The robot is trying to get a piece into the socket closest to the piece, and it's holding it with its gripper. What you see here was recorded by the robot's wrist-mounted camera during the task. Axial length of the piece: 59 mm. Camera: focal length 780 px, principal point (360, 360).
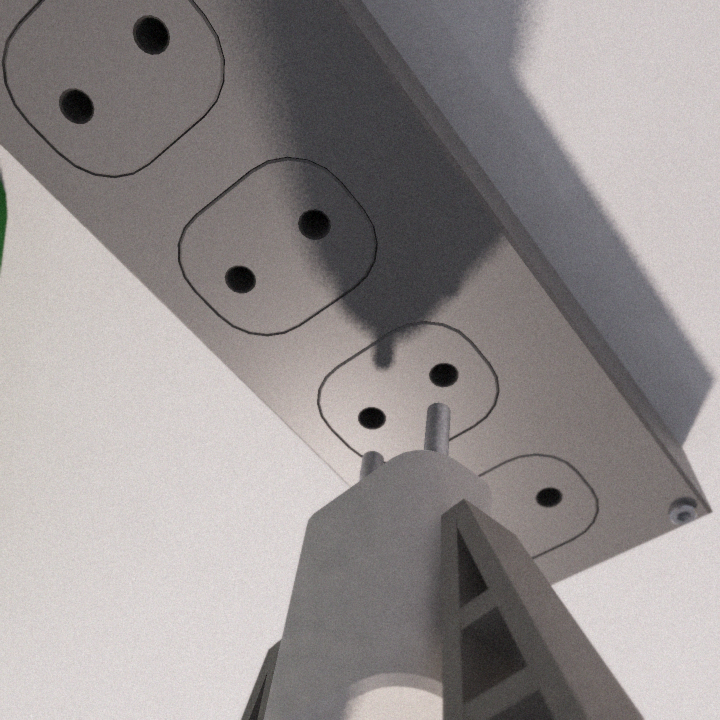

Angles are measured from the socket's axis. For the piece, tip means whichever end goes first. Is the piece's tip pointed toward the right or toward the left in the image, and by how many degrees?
Toward the right, 5°

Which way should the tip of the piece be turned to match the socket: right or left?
Left

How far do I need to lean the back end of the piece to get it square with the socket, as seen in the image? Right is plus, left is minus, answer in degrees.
5°

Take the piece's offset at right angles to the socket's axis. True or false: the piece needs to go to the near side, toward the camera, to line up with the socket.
False

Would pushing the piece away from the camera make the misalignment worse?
No

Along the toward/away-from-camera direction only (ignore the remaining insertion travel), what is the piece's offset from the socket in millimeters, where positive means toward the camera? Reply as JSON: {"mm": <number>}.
{"mm": 3}

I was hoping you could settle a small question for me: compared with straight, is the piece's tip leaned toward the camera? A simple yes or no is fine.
Yes

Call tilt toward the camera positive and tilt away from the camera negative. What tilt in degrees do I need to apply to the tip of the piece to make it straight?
-7°

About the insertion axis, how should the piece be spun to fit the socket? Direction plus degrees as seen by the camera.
CW 11°
